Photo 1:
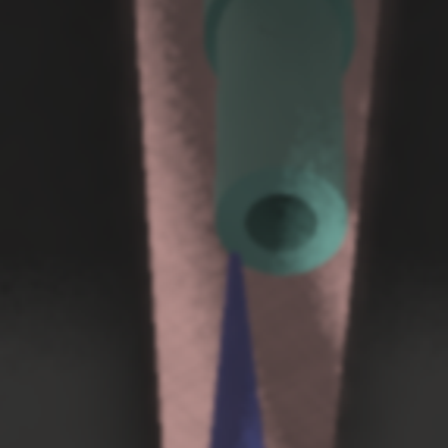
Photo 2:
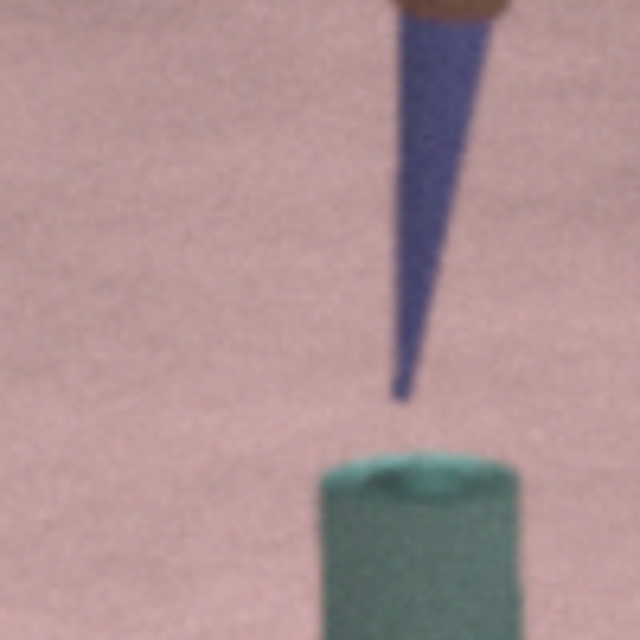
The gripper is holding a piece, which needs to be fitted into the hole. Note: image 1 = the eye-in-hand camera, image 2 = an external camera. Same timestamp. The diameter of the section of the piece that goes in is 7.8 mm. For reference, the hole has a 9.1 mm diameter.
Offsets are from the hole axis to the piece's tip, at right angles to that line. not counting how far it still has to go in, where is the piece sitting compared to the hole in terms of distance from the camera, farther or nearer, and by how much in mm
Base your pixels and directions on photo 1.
nearer, 2.8 mm

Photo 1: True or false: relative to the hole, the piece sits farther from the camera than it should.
False

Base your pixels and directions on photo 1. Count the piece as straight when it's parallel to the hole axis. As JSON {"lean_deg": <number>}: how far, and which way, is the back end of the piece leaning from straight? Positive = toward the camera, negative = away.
{"lean_deg": -8}

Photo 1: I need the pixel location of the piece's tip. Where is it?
(234, 255)

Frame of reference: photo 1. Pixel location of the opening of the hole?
(281, 223)

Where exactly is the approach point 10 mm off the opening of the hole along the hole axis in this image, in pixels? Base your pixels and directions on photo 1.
(281, 285)

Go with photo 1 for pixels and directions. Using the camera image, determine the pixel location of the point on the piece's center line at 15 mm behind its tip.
(236, 367)

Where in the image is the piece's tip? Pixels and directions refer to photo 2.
(401, 401)

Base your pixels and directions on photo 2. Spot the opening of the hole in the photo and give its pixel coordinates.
(418, 479)

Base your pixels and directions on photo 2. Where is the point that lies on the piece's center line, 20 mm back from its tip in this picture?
(429, 159)

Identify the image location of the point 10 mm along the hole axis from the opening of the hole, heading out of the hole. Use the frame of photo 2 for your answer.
(415, 360)

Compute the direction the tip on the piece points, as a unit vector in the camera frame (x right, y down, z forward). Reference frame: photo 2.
[-0.09, 0.97, 0.22]

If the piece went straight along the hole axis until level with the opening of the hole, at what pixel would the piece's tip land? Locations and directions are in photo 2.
(403, 499)

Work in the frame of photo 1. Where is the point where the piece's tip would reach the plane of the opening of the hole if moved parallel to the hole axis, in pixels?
(235, 204)

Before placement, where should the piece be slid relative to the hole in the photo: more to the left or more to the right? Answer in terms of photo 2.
It should be slid more to the right.

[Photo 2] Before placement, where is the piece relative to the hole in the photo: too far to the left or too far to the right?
It's too far to the left.
